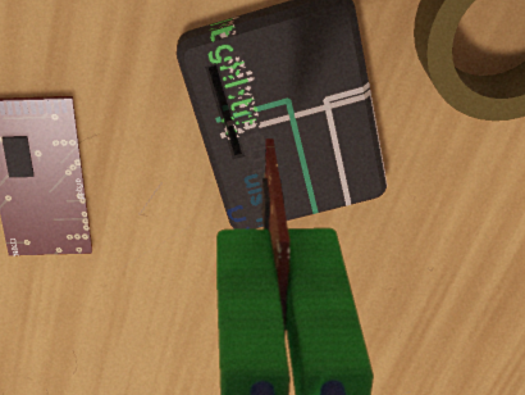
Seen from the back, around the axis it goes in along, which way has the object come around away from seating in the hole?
Clockwise
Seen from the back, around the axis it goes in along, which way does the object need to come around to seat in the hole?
Counterclockwise
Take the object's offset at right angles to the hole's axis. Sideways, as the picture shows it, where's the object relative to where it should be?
Too far right
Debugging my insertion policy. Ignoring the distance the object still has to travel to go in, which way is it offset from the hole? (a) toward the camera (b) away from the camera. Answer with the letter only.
b
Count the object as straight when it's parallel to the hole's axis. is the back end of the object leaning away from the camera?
no
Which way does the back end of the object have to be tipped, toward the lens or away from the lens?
Away from the lens
